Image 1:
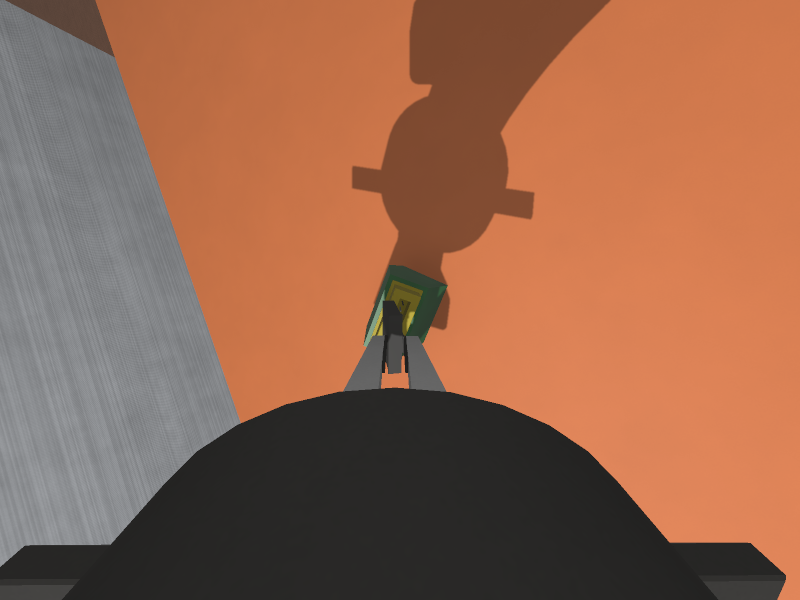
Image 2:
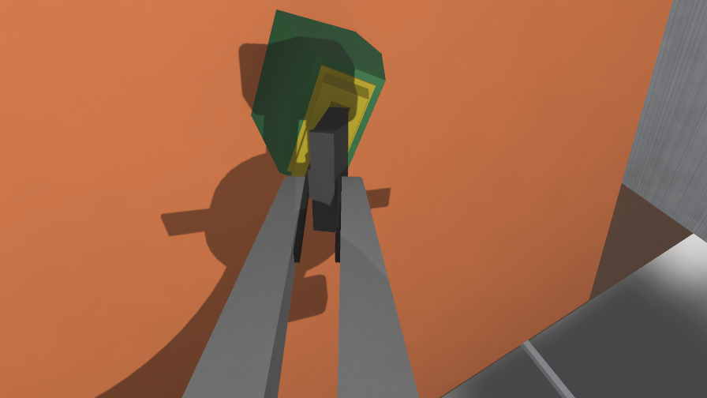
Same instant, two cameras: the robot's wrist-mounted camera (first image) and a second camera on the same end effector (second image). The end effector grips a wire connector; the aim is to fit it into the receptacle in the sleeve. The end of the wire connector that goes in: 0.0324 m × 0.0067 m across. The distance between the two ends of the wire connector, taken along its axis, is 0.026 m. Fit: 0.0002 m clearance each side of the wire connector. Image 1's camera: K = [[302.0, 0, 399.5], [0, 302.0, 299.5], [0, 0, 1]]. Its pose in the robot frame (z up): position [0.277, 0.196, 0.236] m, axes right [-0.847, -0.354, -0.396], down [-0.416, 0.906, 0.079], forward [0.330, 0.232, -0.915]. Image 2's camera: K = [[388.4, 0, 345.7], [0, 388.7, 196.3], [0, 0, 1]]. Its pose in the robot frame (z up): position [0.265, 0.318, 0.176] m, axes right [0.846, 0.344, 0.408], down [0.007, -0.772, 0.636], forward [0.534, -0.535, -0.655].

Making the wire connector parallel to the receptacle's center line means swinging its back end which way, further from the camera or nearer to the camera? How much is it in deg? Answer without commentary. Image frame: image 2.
Further, 2°

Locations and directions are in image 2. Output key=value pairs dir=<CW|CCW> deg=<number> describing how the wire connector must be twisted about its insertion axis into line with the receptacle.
dir=CW deg=20

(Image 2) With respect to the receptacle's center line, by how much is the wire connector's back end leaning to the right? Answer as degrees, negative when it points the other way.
-8

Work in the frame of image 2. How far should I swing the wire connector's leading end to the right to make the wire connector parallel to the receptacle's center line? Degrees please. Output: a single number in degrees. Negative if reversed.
-8

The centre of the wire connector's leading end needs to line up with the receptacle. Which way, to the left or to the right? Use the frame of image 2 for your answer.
Left

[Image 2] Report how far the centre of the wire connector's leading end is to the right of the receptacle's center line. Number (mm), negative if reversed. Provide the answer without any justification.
+5
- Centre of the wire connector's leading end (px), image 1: (387, 325)
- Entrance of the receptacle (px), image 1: (396, 324)
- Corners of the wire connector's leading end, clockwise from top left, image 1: (382, 300), (393, 300), (393, 349), (382, 349)
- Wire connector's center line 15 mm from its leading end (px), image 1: (391, 336)
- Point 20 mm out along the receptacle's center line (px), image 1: (397, 336)
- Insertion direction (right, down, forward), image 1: [-0.05, -0.27, 0.96]
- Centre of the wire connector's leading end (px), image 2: (339, 151)
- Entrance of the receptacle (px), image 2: (326, 144)
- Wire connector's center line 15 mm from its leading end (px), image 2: (330, 169)
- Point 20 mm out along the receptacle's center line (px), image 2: (321, 171)
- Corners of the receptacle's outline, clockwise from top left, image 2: (331, 100), (350, 107), (321, 182), (304, 176)
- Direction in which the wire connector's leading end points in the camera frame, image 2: [0.17, -0.50, 0.85]
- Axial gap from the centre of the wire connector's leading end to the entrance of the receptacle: 4 mm
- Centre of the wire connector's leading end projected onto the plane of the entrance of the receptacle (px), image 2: (339, 146)
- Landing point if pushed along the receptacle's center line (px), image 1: (387, 323)

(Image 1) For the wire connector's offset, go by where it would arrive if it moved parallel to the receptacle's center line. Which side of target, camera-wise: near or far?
Near.

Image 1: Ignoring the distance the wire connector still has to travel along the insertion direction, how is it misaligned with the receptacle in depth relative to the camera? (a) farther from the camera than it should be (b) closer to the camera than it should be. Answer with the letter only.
b

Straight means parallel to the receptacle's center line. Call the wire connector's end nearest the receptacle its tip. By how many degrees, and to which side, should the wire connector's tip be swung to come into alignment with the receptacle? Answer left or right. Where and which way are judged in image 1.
8 degrees, right
